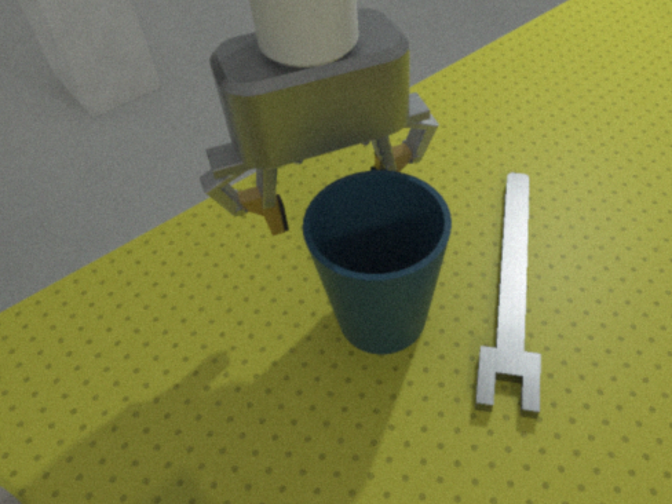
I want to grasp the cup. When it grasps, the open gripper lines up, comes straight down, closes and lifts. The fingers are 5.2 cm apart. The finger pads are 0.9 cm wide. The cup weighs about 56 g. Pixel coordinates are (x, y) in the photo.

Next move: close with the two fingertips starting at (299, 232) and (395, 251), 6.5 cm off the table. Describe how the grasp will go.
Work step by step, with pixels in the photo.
Way in: clear.
The fingers overlap it by 1.9 cm from their tips.
Width at the pads: 0.4 cm
Once gripped, the pads press on it about 5° from head-on.
Weight: about 56 g
Center of mass: (380, 275), 3.4 cm horizontally from the middle of where it's gripped
The pads can hold that.
Answer: It's held firmly, and lifts cleanly.
